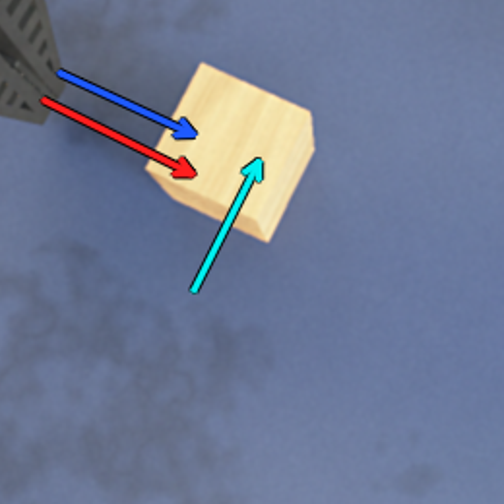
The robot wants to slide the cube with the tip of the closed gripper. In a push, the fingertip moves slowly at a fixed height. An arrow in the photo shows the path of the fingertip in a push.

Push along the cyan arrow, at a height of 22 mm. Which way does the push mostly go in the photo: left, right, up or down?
up

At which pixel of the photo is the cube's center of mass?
(236, 158)

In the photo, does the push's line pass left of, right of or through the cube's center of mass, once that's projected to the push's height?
Right of it

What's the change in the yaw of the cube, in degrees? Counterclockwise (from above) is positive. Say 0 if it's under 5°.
26
